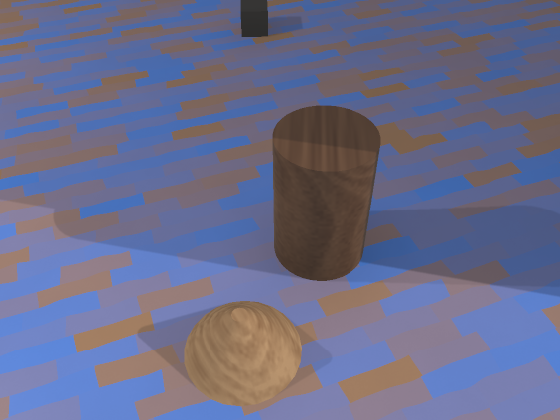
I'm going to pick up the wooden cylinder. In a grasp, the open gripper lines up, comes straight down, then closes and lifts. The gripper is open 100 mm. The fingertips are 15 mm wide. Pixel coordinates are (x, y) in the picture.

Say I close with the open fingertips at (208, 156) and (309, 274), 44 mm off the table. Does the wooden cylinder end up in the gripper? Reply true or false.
false
